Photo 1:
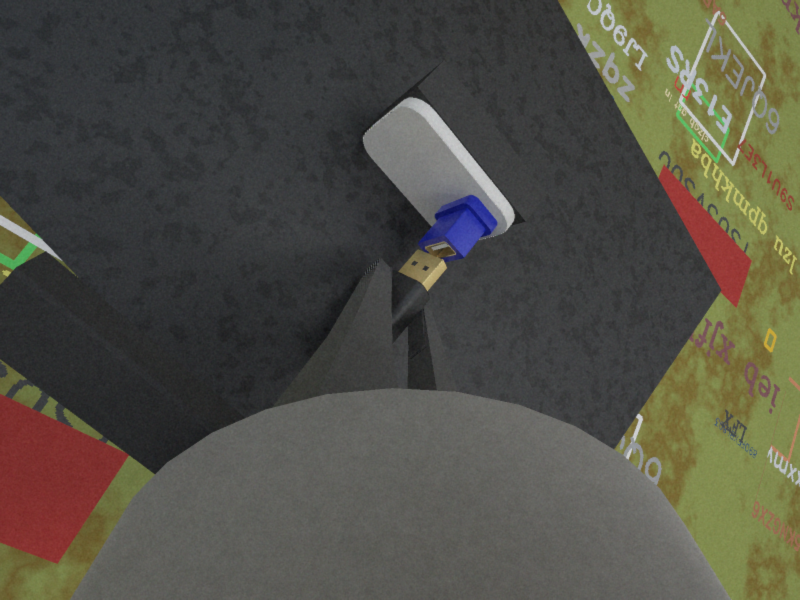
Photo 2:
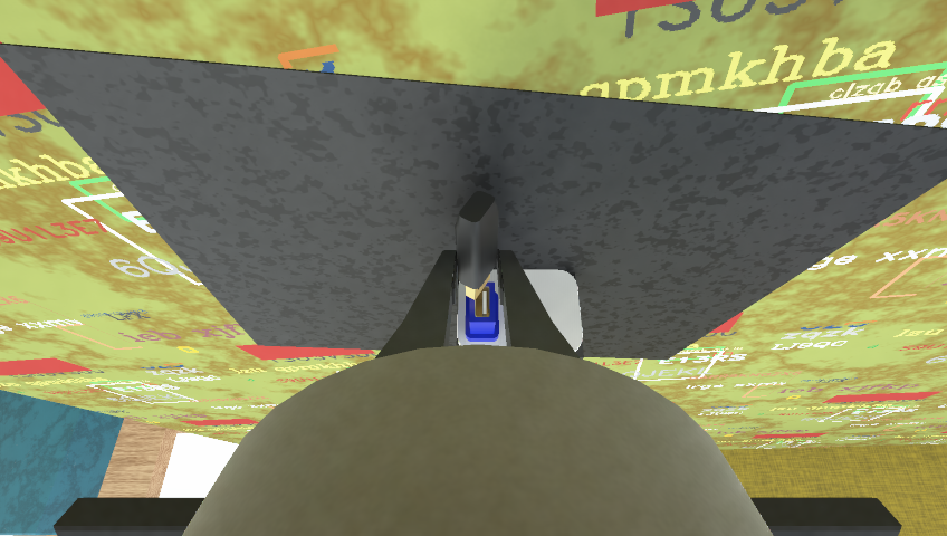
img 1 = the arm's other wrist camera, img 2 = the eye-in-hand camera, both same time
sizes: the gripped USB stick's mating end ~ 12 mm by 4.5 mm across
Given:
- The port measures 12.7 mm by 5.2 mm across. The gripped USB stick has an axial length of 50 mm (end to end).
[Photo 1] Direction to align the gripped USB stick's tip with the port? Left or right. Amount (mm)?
0.3 mm right
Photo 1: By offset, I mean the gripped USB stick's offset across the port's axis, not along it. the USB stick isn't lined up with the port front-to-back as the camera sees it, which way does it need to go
forward, toward the camera
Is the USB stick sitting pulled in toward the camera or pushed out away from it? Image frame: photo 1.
Pushed out away from the camera, 6.4 mm.
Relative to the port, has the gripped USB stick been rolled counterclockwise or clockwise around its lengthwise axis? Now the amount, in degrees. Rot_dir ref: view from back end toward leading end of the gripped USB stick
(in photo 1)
31 degrees clockwise
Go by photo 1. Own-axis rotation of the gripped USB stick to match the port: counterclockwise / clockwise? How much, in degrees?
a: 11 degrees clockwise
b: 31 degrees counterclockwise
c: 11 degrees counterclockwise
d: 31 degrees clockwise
b
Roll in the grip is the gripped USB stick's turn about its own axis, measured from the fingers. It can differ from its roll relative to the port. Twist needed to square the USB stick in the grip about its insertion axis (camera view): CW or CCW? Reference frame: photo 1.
CCW
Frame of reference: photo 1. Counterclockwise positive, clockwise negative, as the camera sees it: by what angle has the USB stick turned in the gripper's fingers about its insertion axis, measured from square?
-31°
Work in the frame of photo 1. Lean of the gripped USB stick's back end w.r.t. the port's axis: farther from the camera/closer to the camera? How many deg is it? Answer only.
5 degrees farther
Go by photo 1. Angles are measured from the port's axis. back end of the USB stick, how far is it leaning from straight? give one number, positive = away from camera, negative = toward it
+5°
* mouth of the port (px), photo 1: (440, 250)
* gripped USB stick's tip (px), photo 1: (432, 258)
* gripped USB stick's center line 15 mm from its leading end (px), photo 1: (405, 290)
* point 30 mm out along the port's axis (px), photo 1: (385, 317)
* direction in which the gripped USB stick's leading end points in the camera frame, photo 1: [0.62, -0.73, 0.28]
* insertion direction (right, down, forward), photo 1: [0.59, -0.72, 0.36]
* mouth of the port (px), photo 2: (482, 301)
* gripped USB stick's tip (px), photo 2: (478, 286)
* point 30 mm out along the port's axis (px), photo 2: (483, 266)
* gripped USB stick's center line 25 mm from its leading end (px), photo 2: (477, 251)
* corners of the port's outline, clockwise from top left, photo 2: (475, 287), (488, 287), (489, 316), (475, 316)
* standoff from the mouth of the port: 0.7 mm
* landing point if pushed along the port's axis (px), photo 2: (478, 287)
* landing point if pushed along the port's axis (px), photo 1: (433, 256)
